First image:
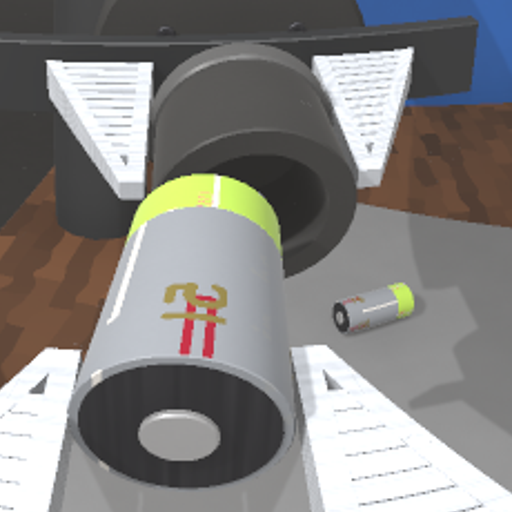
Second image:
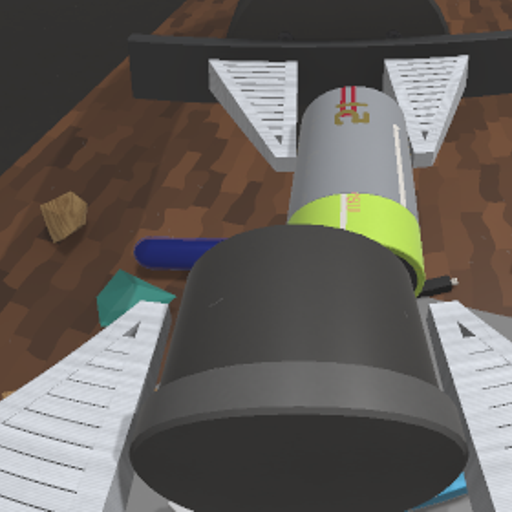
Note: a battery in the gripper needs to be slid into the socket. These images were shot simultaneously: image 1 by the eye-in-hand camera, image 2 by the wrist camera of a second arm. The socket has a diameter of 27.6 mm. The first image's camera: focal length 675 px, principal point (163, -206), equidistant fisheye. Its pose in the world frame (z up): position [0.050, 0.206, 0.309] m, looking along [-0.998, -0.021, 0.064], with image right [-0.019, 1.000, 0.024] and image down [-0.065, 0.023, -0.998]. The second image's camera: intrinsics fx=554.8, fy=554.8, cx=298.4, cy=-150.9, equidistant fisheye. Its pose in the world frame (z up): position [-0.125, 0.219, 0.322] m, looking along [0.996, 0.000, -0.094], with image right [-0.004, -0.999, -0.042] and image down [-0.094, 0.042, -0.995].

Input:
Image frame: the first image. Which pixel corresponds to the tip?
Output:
(205, 235)
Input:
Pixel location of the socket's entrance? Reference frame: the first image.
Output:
(255, 214)
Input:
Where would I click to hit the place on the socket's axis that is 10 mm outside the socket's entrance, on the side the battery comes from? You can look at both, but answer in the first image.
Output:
(260, 247)
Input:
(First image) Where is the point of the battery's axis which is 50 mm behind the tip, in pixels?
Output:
(179, 432)
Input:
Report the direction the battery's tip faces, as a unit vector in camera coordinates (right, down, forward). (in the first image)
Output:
[0.11, 0.12, 0.99]
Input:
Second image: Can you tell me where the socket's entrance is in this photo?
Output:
(298, 302)
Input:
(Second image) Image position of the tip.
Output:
(351, 285)
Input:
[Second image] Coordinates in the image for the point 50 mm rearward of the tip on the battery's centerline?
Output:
(353, 127)
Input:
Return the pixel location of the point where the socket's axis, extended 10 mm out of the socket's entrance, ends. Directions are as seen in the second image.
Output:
(298, 266)
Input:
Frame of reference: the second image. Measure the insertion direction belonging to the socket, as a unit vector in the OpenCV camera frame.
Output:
[0.00, 0.00, -1.00]
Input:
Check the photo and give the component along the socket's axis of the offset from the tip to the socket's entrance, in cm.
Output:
0.49 cm
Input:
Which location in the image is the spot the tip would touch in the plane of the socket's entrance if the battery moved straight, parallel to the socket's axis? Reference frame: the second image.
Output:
(353, 304)
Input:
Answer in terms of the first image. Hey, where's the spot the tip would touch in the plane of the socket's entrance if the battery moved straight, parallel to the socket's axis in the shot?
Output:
(204, 220)
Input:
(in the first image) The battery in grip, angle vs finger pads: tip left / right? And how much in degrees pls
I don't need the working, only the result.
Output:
Right, 5.0°
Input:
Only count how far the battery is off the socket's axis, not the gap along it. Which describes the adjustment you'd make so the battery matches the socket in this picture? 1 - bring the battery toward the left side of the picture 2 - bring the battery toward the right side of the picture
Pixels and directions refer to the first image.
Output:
2
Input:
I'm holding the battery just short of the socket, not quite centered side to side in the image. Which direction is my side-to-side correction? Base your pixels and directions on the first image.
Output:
Rightward.
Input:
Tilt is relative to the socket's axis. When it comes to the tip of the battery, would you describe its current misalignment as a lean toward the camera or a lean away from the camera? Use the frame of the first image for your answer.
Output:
Away
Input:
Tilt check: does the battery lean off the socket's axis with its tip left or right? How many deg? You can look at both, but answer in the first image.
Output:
Right, 4.1°
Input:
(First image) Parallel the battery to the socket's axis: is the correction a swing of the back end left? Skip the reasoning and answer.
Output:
No
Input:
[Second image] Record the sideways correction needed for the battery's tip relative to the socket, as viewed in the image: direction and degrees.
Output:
Right, 5.5°
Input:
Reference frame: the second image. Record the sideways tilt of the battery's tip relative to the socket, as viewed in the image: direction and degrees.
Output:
Left, 5.5°
